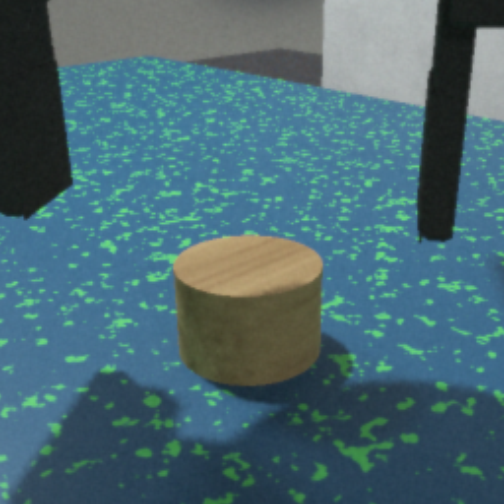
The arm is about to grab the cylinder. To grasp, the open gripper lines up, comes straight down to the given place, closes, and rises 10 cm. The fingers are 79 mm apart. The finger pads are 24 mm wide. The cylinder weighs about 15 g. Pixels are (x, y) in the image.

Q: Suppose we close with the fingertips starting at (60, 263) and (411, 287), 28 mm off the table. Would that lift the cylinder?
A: No
